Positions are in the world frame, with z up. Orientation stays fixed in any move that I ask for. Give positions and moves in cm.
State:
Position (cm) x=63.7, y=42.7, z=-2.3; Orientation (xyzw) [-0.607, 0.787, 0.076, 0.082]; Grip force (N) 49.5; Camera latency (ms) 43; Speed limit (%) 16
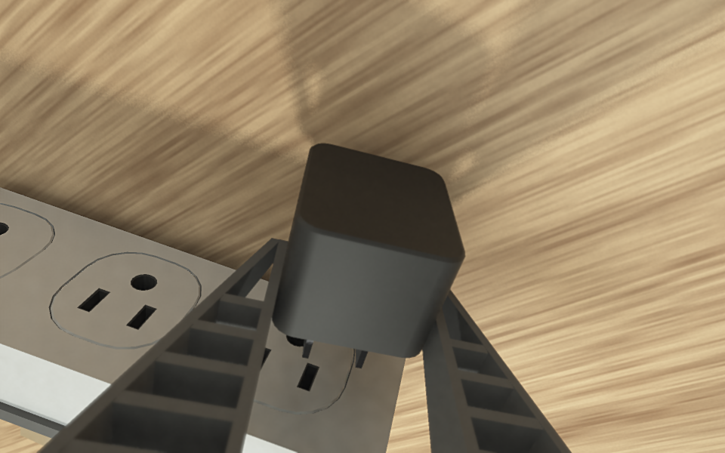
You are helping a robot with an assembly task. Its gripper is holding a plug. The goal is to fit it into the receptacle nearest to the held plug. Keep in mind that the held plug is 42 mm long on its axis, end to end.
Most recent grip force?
49.5 N

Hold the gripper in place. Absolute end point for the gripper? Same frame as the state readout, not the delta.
x=63.7, y=42.7, z=-2.3
